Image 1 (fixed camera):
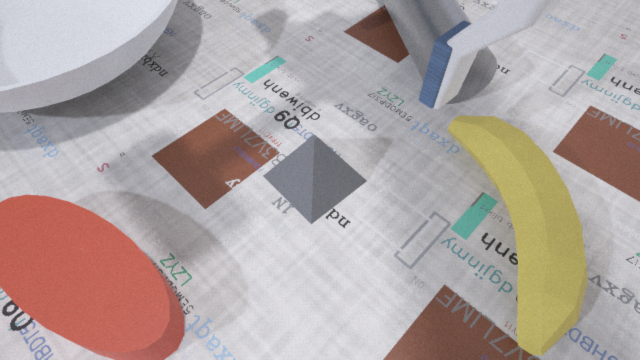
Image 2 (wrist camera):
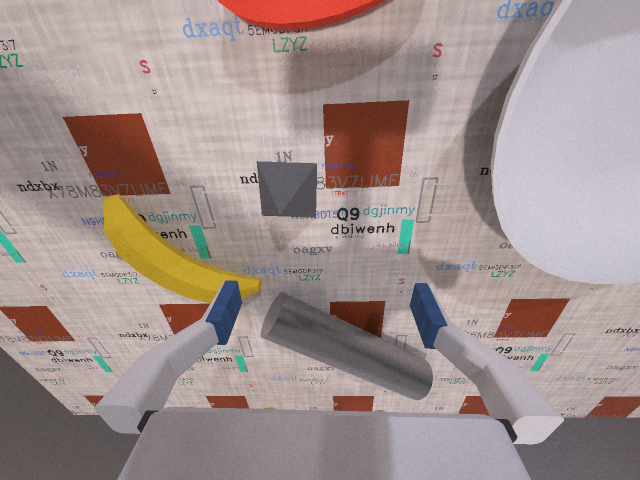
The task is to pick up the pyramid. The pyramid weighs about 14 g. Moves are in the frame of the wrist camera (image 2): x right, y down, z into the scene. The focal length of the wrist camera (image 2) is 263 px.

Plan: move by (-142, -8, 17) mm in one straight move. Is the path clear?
Yes

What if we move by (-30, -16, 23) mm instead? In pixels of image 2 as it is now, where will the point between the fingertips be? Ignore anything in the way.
(280, 262)

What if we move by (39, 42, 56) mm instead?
(373, 331)

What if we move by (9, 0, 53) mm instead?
(335, 279)

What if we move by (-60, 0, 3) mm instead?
(225, 292)
